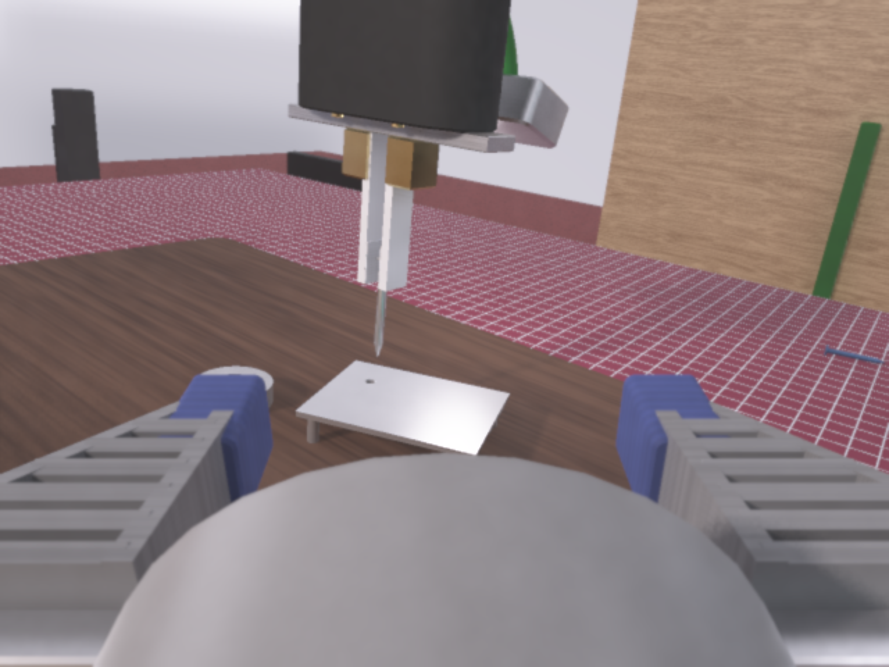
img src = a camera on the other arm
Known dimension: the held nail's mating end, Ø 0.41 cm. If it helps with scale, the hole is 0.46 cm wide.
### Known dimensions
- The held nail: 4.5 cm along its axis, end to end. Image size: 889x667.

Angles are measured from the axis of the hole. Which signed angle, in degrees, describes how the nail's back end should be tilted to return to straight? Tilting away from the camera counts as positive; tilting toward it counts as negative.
-11°
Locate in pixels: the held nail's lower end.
(377, 356)
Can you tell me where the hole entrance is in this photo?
(370, 381)
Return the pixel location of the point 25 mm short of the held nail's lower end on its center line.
(381, 301)
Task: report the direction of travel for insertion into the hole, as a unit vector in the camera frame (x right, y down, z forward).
[-0.09, 0.93, 0.35]
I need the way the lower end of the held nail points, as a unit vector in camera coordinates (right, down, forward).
[-0.09, 0.98, 0.16]
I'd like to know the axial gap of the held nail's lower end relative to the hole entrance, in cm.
1.30 cm
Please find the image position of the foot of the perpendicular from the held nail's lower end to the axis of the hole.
(371, 355)
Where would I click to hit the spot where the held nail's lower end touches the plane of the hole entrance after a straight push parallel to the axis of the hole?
(375, 382)
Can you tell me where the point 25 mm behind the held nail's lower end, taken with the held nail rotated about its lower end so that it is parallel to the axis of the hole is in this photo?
(380, 303)
